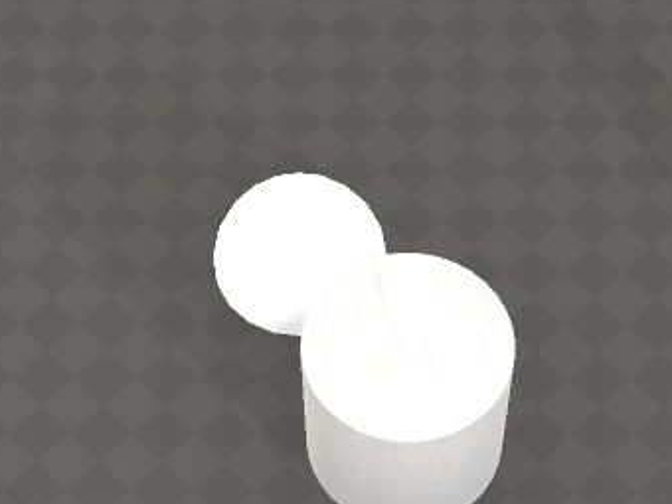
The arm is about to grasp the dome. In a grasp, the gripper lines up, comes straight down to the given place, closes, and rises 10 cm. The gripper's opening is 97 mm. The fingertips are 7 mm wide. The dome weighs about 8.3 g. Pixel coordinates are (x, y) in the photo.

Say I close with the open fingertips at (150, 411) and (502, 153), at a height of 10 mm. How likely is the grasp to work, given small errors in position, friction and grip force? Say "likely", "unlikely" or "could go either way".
unlikely
